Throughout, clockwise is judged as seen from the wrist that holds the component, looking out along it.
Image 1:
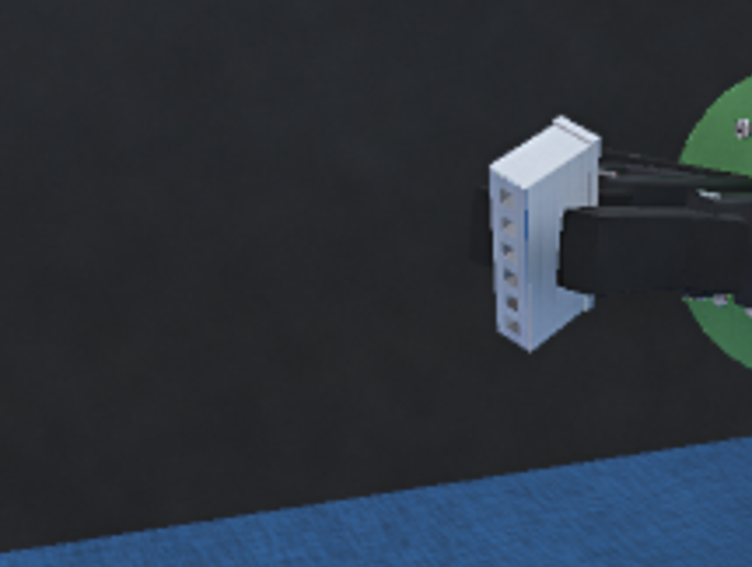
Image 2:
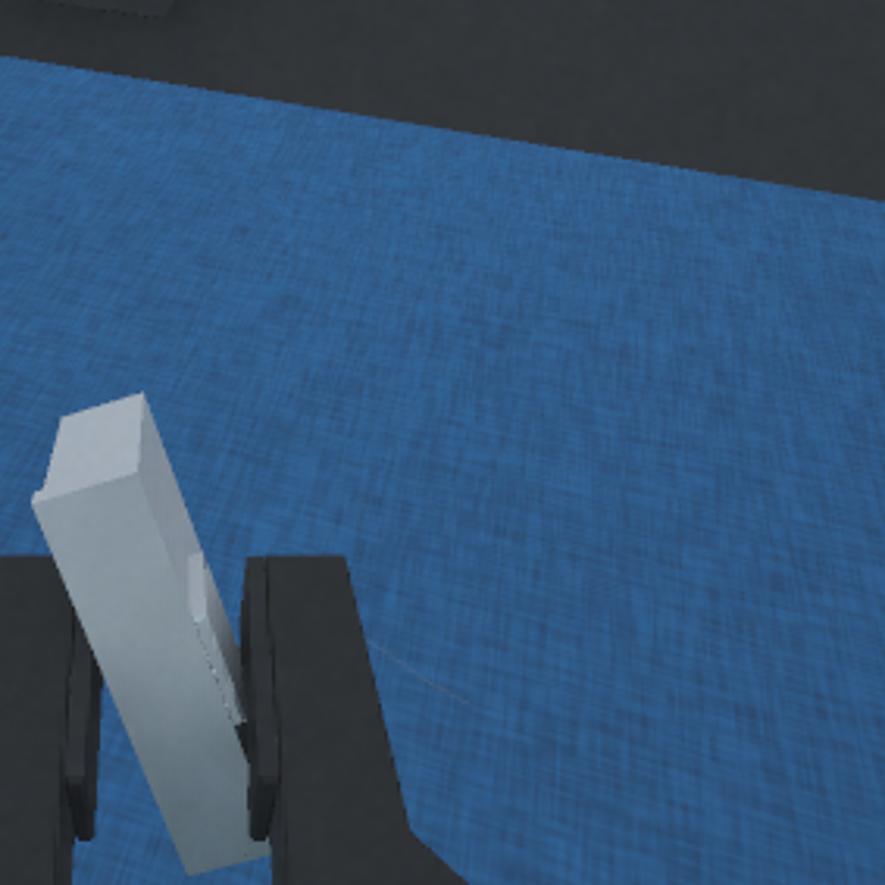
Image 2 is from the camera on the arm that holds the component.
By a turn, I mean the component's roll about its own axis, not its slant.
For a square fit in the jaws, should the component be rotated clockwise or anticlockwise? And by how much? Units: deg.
18° clockwise
